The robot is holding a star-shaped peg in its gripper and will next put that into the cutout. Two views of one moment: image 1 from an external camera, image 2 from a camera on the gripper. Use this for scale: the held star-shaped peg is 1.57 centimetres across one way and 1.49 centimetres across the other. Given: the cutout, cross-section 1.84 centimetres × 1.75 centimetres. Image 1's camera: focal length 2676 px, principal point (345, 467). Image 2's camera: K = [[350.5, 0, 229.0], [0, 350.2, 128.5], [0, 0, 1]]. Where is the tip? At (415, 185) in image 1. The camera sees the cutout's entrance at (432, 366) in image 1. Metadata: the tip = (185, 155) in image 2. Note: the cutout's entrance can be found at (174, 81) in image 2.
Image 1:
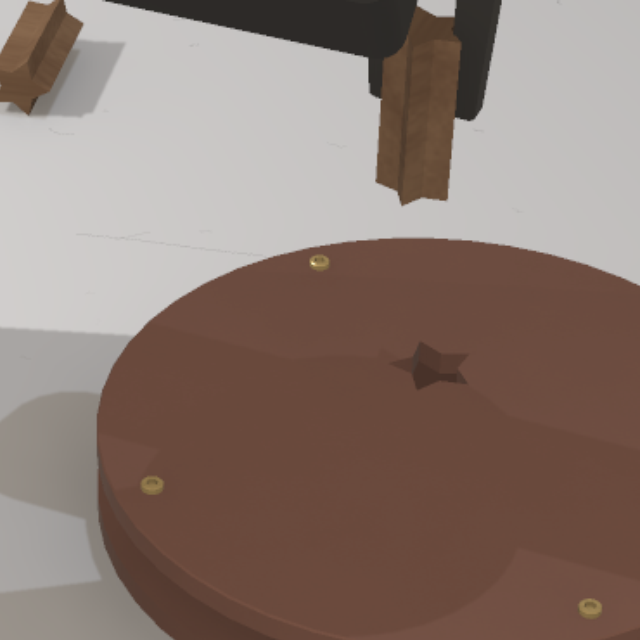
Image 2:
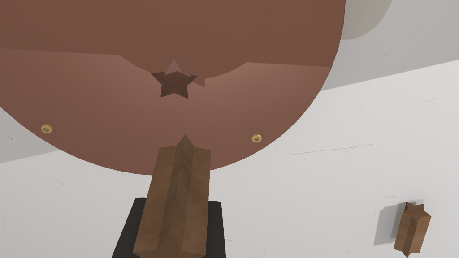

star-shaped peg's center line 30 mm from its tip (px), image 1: (425, 60)
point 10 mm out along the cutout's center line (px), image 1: (435, 327)
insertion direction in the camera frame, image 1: [-0.04, 0.79, 0.61]
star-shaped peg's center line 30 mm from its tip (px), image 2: (173, 233)
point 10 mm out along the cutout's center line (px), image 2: (171, 94)
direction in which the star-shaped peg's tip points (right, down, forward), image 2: [-0.01, -0.56, 0.83]
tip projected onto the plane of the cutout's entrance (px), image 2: (192, 87)
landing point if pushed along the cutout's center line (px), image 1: (404, 352)
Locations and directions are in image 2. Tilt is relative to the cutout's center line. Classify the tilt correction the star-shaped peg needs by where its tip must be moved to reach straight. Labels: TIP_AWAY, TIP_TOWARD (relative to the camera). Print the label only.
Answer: TIP_TOWARD
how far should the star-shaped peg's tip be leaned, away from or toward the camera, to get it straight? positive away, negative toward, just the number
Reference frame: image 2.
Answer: -2.8°
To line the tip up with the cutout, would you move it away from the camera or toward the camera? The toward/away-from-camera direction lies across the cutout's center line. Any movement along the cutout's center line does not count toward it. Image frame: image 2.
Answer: toward
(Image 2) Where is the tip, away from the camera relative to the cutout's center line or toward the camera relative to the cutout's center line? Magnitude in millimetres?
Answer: away, 1.3 mm
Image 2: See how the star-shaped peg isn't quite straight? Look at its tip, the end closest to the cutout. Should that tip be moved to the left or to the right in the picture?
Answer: Left
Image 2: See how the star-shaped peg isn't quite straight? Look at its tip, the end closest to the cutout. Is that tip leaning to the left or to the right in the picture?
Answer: Right
